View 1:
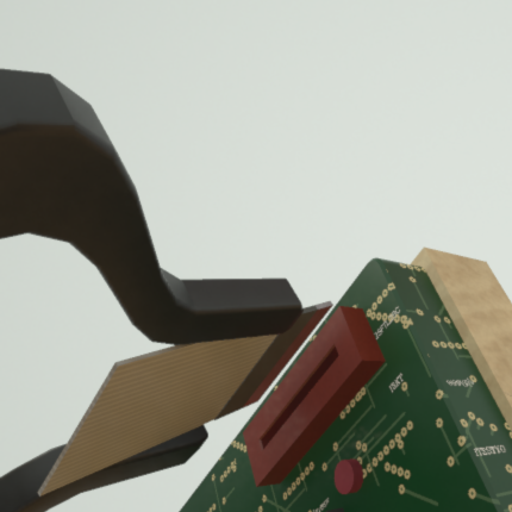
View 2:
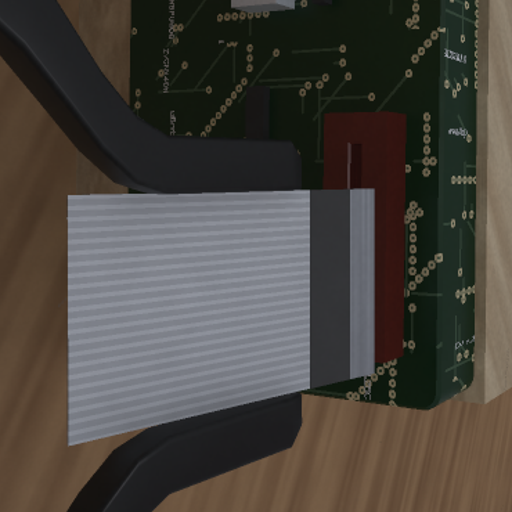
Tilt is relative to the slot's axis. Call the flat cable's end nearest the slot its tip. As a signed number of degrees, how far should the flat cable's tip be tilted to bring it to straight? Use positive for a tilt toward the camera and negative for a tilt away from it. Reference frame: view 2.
-23°
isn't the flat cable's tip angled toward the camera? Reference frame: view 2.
yes
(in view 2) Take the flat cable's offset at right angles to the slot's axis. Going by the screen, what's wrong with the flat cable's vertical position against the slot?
It's low
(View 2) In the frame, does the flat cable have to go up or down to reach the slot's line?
It has to go up in the frame.
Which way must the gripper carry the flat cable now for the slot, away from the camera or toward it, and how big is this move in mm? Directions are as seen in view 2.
Away from the camera, 4.5 mm.
